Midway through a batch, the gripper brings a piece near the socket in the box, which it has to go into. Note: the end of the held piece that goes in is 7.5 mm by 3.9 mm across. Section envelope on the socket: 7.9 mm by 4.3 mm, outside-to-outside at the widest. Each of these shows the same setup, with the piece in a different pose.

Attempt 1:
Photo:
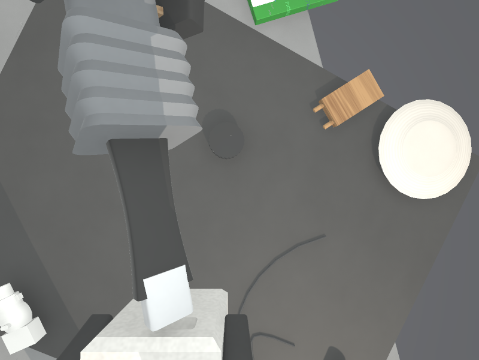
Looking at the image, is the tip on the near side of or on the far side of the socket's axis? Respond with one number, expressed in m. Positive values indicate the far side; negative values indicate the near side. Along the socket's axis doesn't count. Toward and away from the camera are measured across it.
-0.0020
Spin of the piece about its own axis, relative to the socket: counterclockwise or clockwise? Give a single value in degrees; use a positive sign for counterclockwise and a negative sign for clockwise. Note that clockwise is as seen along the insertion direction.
38.0
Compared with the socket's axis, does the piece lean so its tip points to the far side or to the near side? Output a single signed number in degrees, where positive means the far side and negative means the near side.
-3.0
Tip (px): (170, 318)
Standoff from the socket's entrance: 0.0018 m

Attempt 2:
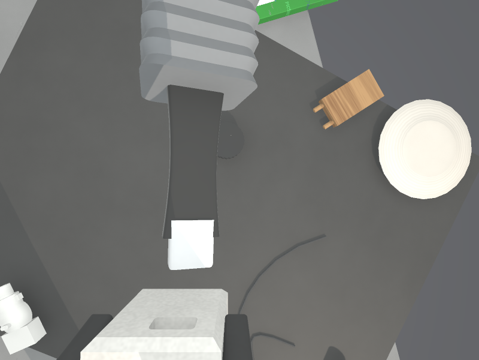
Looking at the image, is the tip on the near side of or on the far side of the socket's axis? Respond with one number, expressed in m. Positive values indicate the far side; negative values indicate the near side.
-0.0009
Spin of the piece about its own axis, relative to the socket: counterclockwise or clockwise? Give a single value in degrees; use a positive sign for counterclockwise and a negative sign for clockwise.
19.3
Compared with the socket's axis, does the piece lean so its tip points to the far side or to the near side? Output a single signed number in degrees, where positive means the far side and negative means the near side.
1.4
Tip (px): (190, 265)
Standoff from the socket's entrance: 0.0101 m

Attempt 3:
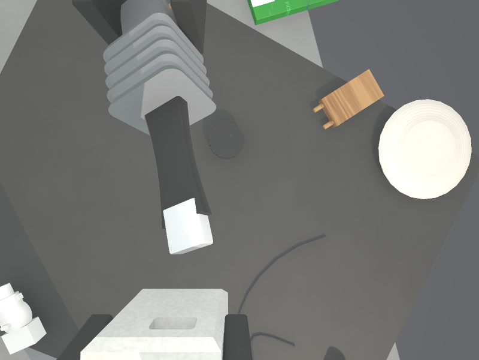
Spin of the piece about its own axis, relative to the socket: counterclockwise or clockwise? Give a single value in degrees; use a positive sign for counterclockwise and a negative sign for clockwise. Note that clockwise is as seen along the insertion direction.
-23.5
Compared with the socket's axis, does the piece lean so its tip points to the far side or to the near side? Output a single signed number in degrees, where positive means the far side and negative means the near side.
-20.9
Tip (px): (191, 248)
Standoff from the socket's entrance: 0.0129 m

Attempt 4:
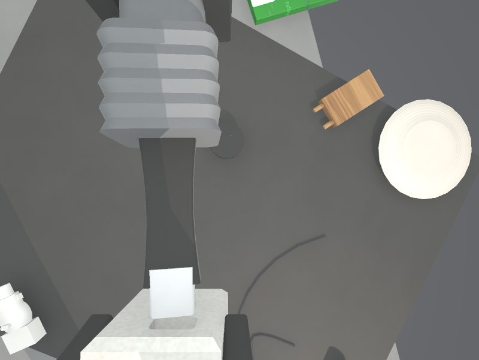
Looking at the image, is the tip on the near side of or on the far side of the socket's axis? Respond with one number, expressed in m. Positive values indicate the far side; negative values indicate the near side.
0.0001
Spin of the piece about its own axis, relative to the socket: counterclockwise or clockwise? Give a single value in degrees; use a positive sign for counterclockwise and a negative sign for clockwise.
7.0
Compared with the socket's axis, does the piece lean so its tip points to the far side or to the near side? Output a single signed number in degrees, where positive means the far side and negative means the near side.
0.1
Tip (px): (173, 312)
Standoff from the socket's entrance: 0.0019 m

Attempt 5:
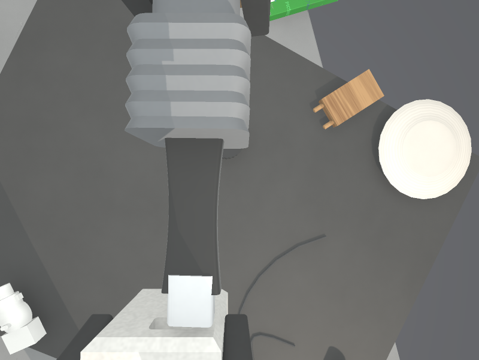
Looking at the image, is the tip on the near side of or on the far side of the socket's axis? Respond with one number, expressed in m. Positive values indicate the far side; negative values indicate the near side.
-0.0028
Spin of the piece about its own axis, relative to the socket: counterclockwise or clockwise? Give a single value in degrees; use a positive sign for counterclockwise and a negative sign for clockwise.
-1.5
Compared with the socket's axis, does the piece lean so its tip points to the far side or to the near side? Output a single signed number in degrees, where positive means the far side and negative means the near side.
0.7
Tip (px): (191, 321)
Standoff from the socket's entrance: 0.0014 m
